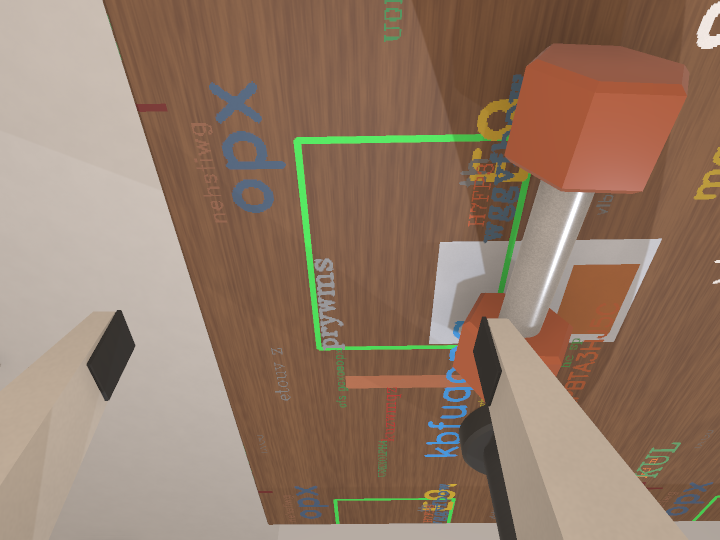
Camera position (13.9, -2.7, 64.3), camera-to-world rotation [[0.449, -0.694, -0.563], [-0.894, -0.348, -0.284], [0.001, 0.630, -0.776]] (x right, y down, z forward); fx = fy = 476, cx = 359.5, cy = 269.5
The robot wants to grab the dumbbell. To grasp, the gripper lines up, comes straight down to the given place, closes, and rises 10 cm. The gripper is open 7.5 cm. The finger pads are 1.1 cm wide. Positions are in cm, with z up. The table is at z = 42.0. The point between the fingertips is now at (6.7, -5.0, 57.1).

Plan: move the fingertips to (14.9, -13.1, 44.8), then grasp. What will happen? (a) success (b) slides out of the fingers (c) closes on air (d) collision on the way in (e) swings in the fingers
c

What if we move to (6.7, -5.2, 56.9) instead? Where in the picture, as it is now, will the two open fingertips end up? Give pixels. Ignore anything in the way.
(141, 322) and (481, 328)

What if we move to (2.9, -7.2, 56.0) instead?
(196, 404) and (453, 408)

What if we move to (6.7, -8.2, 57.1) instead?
(269, 370) and (587, 375)

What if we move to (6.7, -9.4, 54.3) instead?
(324, 305) and (583, 309)

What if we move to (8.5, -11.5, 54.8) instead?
(421, 297) and (696, 302)
